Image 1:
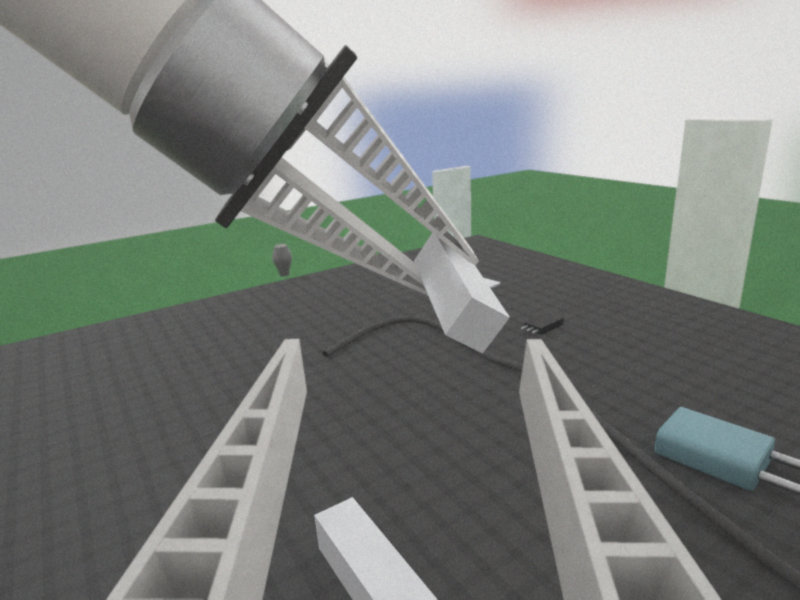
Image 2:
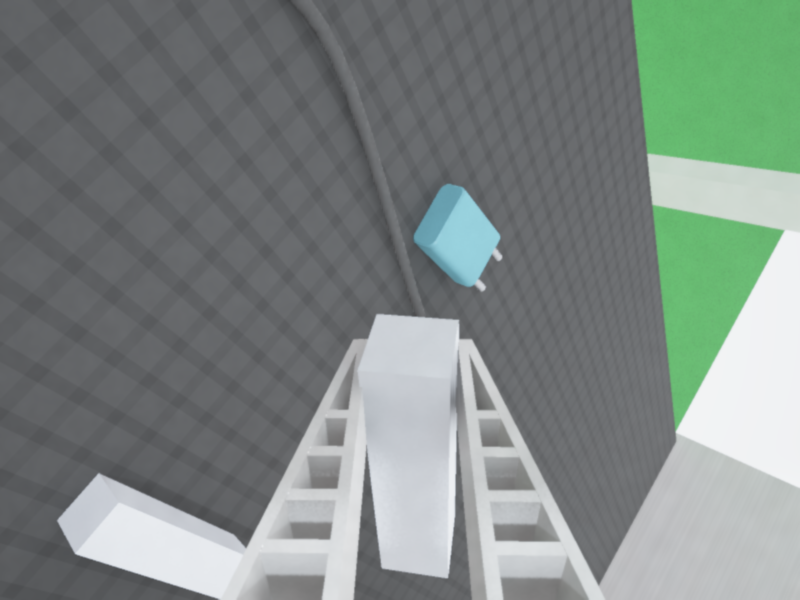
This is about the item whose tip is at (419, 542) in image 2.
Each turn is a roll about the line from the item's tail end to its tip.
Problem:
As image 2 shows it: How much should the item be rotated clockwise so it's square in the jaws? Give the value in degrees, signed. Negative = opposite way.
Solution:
-9.0

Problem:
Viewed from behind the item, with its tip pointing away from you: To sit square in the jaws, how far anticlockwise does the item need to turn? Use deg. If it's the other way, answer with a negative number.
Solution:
9.0

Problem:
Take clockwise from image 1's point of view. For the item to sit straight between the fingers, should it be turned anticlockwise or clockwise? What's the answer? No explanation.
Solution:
clockwise

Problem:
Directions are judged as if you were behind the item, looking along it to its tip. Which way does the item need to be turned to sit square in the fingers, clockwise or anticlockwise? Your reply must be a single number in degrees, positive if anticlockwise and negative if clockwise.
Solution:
9.0
